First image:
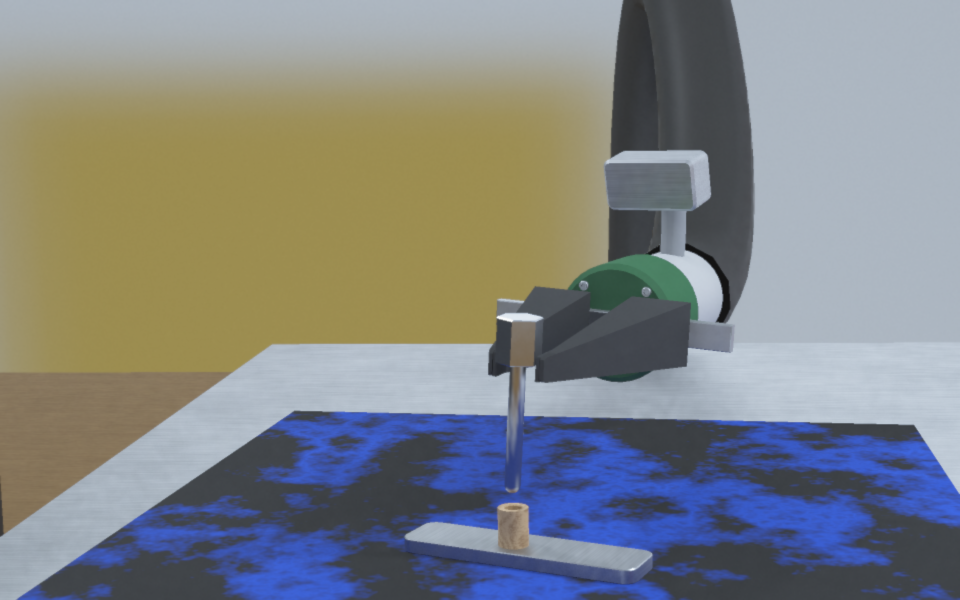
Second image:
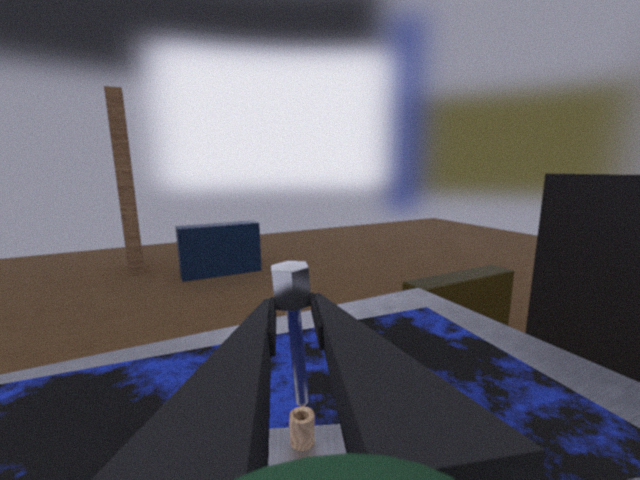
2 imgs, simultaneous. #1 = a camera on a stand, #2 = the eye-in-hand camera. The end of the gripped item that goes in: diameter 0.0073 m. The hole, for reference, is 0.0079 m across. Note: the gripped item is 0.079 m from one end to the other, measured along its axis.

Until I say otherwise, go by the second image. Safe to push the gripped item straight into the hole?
No. Tilt the gripped item's top 3.6 deg right, pivoting on its tip. Shift the gripped item 0.0005 m left. Then guide it straight in.

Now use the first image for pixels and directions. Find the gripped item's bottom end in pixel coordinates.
(512,492)

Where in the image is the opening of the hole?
(513,507)

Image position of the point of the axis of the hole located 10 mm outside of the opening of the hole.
(512,485)

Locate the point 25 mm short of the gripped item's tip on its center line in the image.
(514,437)

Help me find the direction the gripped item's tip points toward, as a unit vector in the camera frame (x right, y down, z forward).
[-0.04, 0.99, 0.16]

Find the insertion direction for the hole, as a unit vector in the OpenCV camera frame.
[0.01, 0.99, 0.13]

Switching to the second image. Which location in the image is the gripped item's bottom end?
(302,404)

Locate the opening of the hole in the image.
(301,414)

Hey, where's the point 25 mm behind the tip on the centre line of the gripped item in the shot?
(298,363)

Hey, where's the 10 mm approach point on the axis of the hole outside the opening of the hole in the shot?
(301,398)

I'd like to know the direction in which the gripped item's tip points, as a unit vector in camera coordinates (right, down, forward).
[0.07, 0.97, 0.22]

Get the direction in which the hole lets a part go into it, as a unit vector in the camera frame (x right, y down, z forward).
[0.01, 0.98, 0.22]

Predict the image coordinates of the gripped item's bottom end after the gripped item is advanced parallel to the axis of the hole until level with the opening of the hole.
(302,415)

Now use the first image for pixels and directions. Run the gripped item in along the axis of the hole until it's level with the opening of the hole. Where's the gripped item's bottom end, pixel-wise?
(512,506)

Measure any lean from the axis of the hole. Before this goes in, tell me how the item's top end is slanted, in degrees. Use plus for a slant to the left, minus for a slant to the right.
-3.2°

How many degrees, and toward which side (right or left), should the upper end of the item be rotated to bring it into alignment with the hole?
3.2° to the left
